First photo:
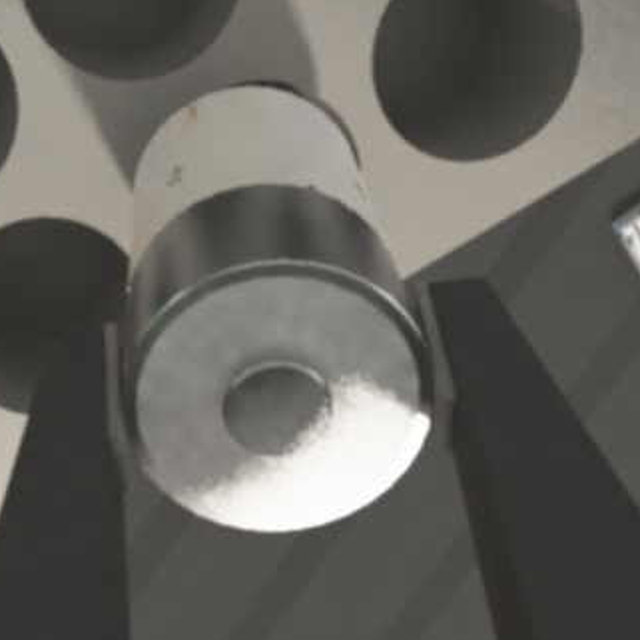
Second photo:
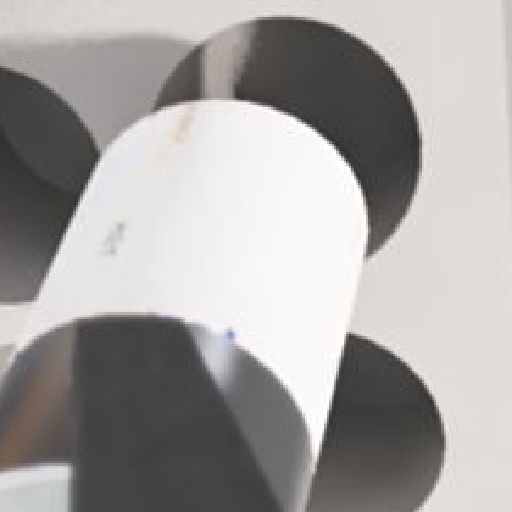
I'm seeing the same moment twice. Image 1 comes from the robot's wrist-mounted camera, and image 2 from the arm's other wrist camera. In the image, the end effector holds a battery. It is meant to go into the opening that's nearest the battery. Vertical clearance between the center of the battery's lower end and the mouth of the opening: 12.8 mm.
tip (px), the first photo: (245, 196)
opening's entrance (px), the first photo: (257, 189)
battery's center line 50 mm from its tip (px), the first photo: (269, 356)
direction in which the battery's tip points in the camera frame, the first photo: [0.04, -0.50, 0.86]
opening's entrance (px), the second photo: (279, 157)
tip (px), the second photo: (222, 226)
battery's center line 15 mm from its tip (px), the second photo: (196, 302)
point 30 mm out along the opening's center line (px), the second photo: (210, 256)
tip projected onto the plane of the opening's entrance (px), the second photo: (250, 186)
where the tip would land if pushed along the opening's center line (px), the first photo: (227, 178)

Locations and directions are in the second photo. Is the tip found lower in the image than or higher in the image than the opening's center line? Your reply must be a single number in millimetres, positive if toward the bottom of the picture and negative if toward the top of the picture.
4

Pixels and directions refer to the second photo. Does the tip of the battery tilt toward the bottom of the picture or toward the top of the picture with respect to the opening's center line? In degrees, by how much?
up, 11°

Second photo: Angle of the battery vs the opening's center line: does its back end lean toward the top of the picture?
no

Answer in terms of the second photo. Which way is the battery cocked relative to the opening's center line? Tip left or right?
left

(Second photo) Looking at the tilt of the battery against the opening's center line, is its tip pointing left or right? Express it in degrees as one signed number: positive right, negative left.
-6
